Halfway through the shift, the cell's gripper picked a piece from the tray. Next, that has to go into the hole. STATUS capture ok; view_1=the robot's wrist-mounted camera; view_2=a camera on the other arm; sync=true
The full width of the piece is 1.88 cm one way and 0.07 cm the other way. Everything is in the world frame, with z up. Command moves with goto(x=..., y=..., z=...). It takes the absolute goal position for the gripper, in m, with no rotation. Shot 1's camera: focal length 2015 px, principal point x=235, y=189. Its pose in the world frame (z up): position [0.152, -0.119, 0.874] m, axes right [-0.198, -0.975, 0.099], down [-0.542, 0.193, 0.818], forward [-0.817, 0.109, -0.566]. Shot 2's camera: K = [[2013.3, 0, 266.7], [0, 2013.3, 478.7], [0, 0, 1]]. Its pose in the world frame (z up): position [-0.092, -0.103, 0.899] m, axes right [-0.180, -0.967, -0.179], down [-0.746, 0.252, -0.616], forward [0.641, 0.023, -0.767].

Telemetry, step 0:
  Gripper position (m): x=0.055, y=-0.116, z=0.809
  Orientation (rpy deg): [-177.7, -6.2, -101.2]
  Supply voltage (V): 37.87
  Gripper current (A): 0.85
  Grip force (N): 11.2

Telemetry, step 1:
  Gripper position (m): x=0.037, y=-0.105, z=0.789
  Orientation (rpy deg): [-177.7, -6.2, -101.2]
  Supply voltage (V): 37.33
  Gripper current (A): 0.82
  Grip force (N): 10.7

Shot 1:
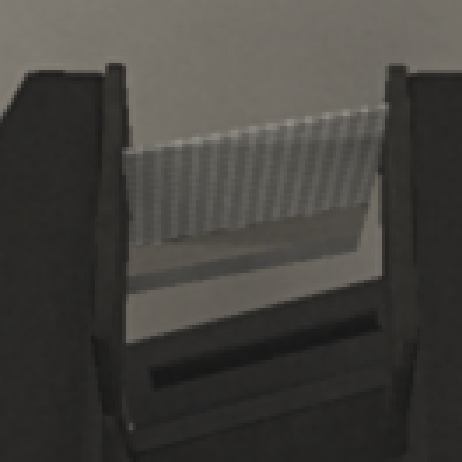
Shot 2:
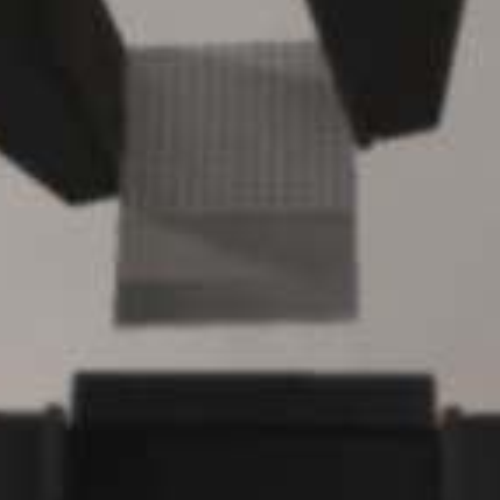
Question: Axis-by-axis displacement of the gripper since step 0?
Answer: x=-0.018, y=0.011, z=-0.020
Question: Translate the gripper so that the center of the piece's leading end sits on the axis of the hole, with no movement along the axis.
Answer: goto(x=0.036, y=-0.107, z=0.792)
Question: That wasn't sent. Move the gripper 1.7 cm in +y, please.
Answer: goto(x=0.037, y=-0.088, z=0.789)
